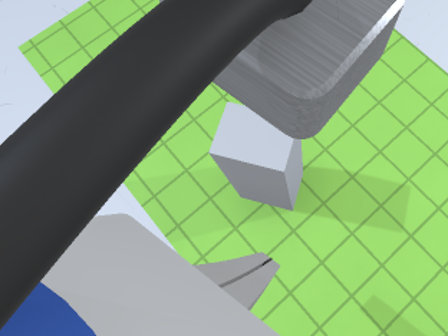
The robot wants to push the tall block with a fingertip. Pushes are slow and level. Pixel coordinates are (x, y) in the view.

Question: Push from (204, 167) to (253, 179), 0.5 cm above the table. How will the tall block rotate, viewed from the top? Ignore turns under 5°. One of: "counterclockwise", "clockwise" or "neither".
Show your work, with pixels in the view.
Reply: In the view, it goes mostly right.
The center of mass is at (265, 164). Projected to the push's height, it's at (271, 183).
The push's line passes through the center of mass.
Pushing right, through the center of mass, slides it with almost no turn.
Answer: neither
